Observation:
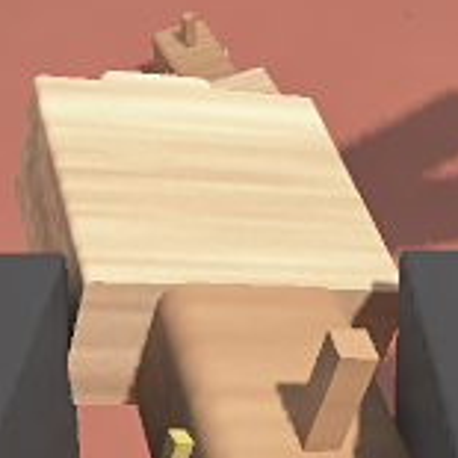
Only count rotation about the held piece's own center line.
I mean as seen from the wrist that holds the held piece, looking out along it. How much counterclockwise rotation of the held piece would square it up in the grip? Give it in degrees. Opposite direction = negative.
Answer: 16
